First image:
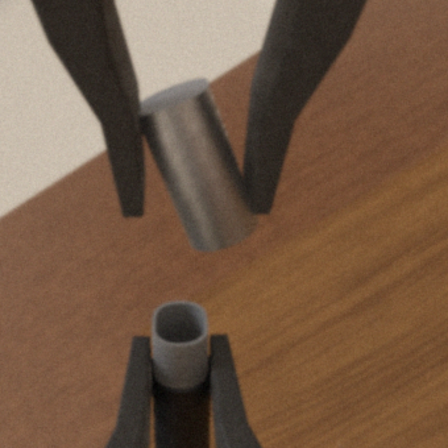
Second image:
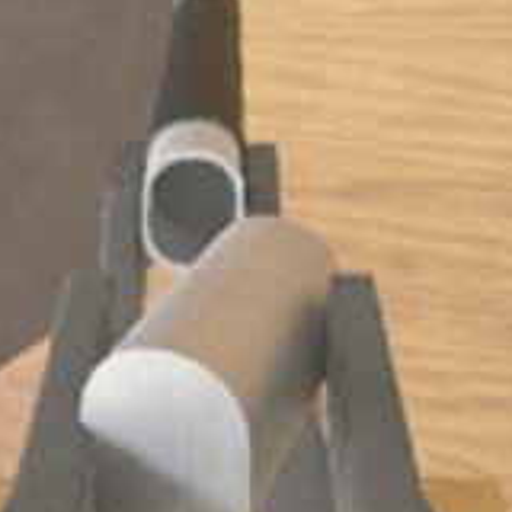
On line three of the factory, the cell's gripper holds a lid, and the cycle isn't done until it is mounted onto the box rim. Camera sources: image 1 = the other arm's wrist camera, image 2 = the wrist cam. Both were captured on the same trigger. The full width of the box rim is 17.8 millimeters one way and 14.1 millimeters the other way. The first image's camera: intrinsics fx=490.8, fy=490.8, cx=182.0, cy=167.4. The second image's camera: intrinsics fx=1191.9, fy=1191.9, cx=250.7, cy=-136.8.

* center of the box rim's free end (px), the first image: (179, 322)
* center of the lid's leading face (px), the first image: (223, 226)
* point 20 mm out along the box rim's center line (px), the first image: (178, 253)
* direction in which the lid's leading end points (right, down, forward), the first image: [0.36, 0.87, 0.34]
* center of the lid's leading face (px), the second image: (275, 299)
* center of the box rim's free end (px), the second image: (192, 212)
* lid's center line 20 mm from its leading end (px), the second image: (215, 384)
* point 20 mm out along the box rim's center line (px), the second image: (187, 275)
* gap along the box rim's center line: 26.9 mm
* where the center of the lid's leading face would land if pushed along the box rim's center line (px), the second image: (268, 211)
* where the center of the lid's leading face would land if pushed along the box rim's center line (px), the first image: (221, 320)

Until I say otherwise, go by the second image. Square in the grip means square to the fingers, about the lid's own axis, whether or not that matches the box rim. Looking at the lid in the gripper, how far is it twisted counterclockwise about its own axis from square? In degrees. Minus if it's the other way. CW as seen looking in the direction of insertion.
0

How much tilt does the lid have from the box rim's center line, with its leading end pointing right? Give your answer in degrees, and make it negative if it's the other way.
20

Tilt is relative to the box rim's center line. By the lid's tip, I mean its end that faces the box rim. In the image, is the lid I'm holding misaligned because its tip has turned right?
Yes

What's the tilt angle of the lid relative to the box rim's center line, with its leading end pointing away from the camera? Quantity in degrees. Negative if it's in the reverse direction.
0

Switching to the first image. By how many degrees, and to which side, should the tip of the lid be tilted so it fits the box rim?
20° to the left
